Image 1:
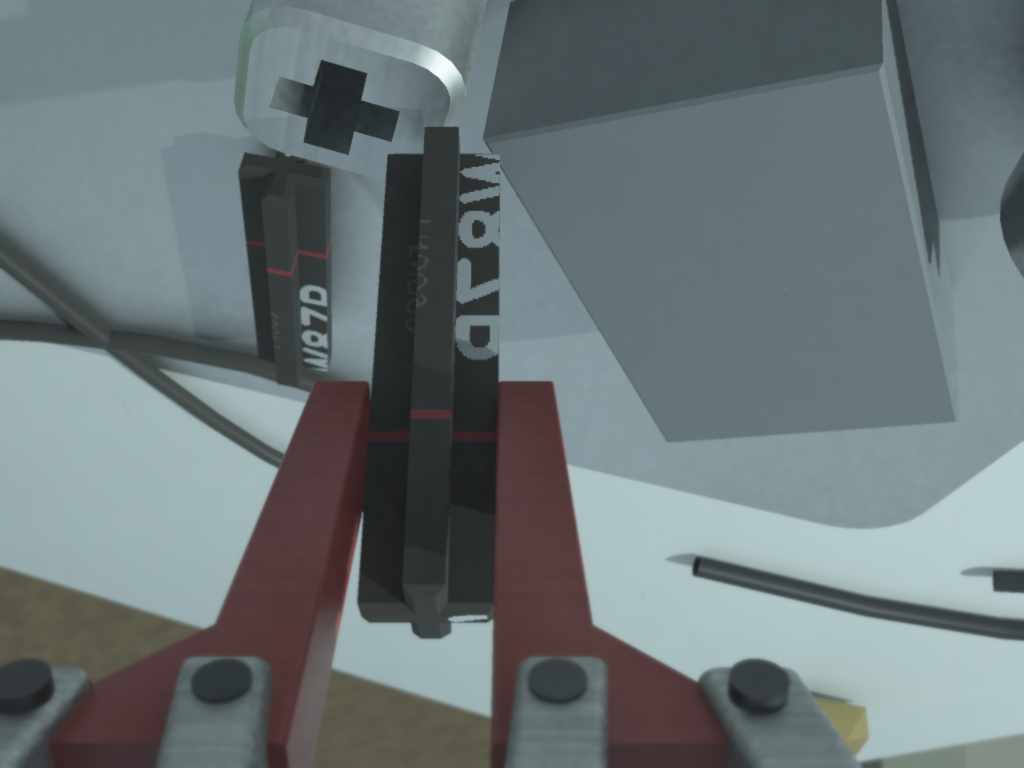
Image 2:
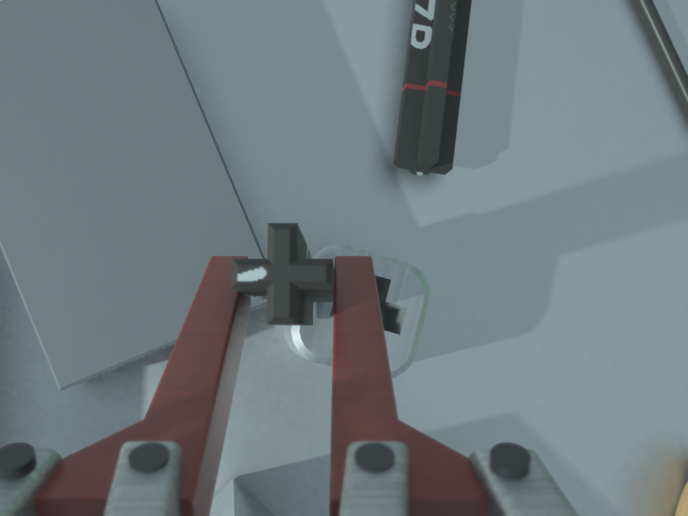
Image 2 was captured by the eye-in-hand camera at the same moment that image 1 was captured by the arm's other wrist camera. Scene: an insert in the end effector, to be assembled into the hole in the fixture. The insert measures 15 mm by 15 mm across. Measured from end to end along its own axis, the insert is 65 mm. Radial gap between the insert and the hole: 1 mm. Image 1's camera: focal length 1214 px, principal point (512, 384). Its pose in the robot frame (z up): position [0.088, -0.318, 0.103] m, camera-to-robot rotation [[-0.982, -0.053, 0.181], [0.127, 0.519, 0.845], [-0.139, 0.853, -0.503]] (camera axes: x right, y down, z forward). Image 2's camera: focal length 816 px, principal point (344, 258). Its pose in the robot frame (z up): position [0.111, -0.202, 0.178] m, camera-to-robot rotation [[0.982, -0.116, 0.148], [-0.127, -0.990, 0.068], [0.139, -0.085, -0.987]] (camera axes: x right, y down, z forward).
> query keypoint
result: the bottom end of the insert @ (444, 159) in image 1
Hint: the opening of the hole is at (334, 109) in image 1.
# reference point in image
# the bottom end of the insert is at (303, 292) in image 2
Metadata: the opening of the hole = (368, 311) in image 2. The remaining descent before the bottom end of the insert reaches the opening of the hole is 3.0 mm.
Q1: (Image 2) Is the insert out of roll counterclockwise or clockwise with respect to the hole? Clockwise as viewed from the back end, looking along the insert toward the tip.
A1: counterclockwise
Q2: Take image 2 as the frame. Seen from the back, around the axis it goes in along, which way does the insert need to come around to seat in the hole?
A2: Clockwise
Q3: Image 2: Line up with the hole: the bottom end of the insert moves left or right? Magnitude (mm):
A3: 15.3 mm right
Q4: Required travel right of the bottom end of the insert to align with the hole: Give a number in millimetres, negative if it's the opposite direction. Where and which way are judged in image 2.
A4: 15.3
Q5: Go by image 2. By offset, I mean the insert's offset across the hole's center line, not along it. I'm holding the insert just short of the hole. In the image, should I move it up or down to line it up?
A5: down
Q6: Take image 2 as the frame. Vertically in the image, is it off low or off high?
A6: High
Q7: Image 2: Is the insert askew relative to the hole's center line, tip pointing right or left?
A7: right
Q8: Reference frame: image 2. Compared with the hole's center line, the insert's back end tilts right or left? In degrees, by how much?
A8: 8° left
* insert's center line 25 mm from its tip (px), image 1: (439, 313)
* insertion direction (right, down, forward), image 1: [0.14, -0.85, 0.50]
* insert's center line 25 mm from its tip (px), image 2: (297, 286)
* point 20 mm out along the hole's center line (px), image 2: (384, 309)
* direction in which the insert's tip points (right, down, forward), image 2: [0.00, 0.09, 1.00]
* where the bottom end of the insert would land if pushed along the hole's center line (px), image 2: (302, 292)
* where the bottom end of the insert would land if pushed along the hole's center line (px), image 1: (448, 142)
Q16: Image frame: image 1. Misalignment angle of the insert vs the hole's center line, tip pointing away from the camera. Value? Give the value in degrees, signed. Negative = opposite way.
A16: 2
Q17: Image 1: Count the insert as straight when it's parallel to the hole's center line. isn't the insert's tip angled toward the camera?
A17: no
